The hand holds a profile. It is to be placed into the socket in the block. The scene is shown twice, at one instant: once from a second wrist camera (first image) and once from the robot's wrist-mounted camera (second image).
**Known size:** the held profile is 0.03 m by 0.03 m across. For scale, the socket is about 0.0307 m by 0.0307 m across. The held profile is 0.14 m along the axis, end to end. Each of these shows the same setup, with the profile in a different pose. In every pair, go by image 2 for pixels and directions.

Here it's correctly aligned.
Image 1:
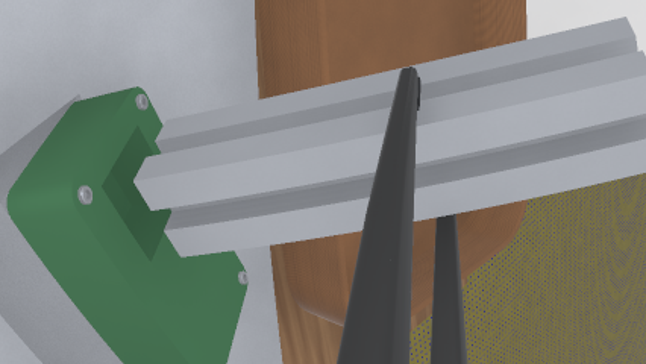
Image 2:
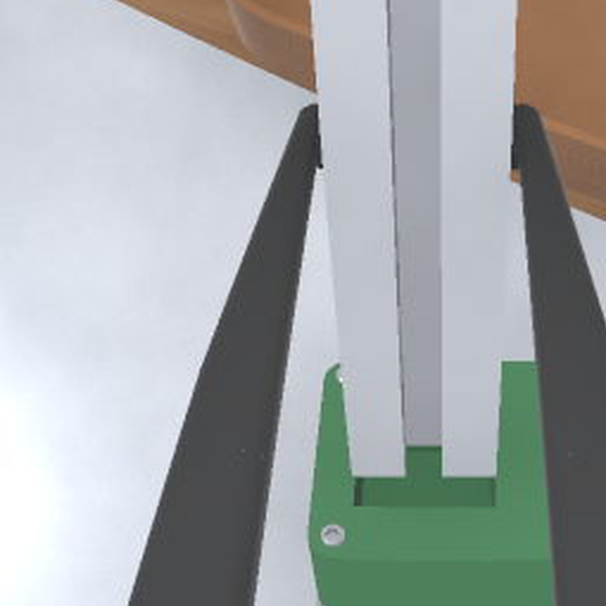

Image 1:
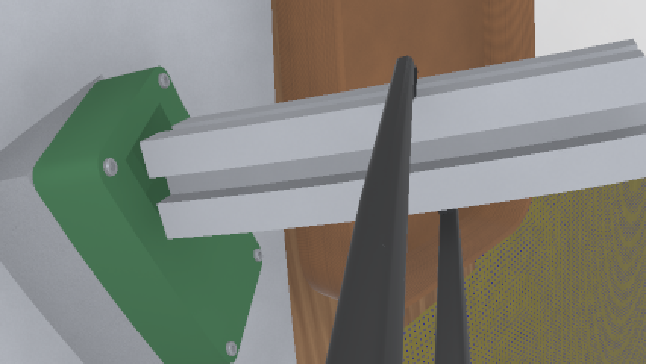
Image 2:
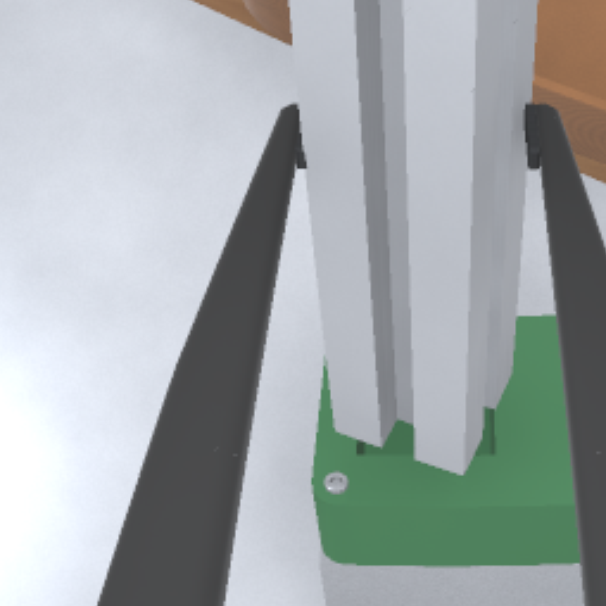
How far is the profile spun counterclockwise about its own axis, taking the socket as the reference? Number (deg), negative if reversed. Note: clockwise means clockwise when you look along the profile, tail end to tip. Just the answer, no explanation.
-22

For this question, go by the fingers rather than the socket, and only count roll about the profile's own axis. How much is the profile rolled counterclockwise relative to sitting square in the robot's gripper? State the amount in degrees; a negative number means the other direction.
-22

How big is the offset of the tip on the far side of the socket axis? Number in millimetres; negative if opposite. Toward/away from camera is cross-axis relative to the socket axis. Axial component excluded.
-6

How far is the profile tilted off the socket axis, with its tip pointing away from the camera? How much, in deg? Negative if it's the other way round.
4

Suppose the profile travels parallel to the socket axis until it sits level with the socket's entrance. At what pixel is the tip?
(425, 422)

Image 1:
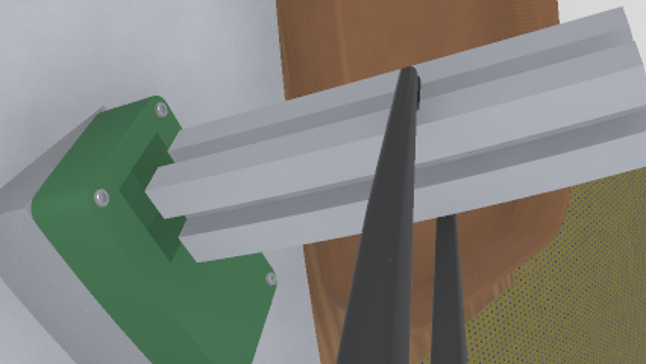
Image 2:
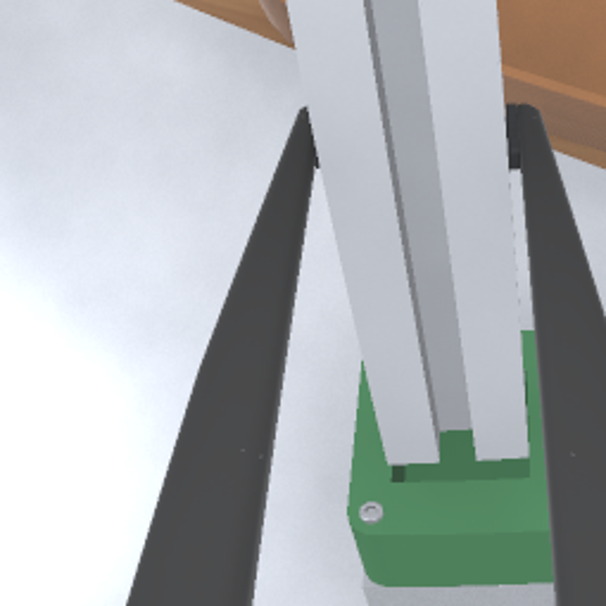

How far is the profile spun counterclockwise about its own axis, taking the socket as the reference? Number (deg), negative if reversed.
1

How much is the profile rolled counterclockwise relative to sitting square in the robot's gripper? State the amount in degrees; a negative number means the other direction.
0

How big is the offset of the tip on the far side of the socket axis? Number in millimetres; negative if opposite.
-2

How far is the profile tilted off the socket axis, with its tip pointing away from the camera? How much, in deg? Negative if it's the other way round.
0

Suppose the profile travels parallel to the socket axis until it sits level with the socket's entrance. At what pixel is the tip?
(461, 434)

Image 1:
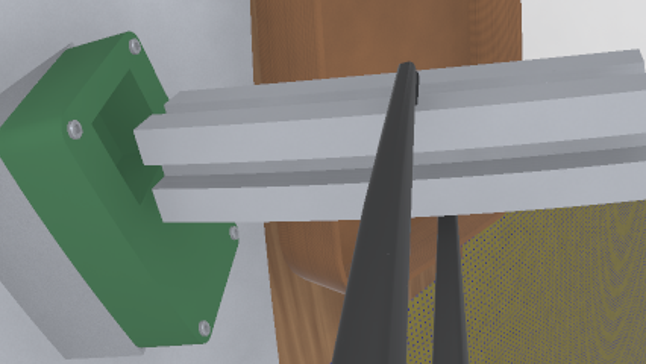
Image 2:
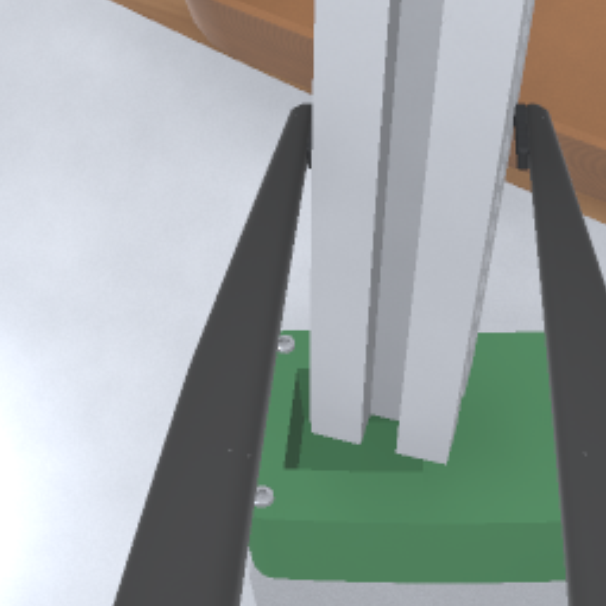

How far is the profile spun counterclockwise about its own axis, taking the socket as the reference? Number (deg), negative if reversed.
-12

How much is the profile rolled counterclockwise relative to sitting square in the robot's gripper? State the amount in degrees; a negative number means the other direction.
-12

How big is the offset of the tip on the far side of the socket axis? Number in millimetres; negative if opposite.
-1

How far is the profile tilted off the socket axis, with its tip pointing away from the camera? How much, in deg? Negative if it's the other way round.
6

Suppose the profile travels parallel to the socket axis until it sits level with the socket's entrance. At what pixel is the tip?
(395, 421)
